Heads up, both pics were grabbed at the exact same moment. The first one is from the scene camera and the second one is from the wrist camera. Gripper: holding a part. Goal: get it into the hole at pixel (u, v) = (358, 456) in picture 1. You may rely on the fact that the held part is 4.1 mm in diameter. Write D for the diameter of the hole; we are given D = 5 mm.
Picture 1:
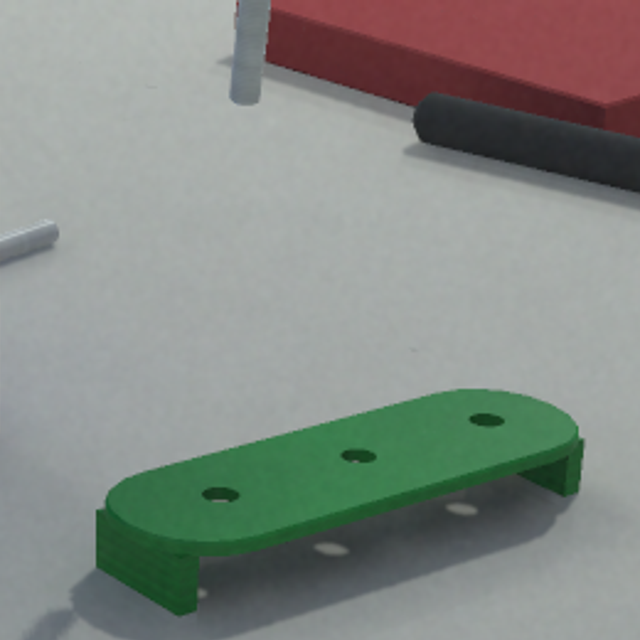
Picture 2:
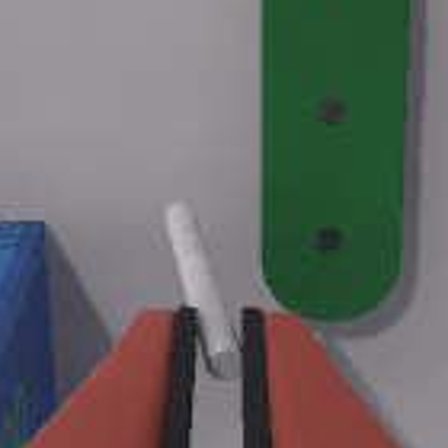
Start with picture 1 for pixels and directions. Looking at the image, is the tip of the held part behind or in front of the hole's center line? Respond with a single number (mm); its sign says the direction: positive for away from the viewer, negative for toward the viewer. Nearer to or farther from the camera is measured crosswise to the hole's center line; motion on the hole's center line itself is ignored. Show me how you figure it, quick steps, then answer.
Picture 1: tip at (244, 100), hole at (358, 456)
Picture 2: tip at (179, 214), hole at (331, 111)
Let g be the gap along the axis, d the offset away from picture 1's camera, and s the offset to the right in picture 1
s ≈ -17.8 mm
In picture 1 it looks 45.2 mm out along the axis: 0.92 g + 0.38 d + 0.01 s = 45.2
In picture 2 it looks 7.6 mm out along the axis: 0.28 g - 0.81 d - 0.51 s = 7.6
Solving: g = 42.5 mm, d = 16.5 mm
=> +16.5
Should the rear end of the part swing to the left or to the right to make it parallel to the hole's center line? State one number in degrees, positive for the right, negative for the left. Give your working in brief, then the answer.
Tip at (244, 100)
10 mm back along its center line: (252, 27)
If it were straight, that would be at (247, 22)
The difference has a component of 5.1 px to the right
At about 7.73 px/mm, that's 5.1 / 7.73 = 0.7 mm
Its rear end leans asin(0.7 / 10) = 4° that way, so its tip points to the left
=> -4
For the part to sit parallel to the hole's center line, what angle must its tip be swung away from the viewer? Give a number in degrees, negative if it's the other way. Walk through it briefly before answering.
If it were straight, the part would be seen about 75° from end-on
It's seen about 65° from end-on
Its rear end leans 75 - 65 = 10° toward the viewer, so its tip points away from the viewer
=> -10
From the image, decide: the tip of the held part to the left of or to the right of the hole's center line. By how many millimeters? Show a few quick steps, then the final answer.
Tip at (244, 100), hole at (358, 456)
Gap along the axis ≈ 42.3 mm
Pushed straight in, it lands at (231, 403)
Its miss has a component of 129.8 px to the left
Scale that way ≈ 7.28 px/mm
Offset = 129.8 / 7.28 = 17.8 mm
=> left, 17.8 mm
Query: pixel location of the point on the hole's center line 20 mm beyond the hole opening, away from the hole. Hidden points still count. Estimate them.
(368, 313)
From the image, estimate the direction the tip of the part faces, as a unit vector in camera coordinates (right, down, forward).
[-0.11, 0.75, 0.65]
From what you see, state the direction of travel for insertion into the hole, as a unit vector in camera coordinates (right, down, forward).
[-0.05, 0.85, 0.52]
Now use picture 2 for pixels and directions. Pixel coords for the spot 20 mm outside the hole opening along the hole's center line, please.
(341, 146)
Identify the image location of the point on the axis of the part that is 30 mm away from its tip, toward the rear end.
(212, 320)
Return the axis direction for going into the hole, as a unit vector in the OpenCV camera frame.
[0.01, -0.26, 0.97]
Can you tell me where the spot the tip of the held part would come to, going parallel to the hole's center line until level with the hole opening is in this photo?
(190, 127)
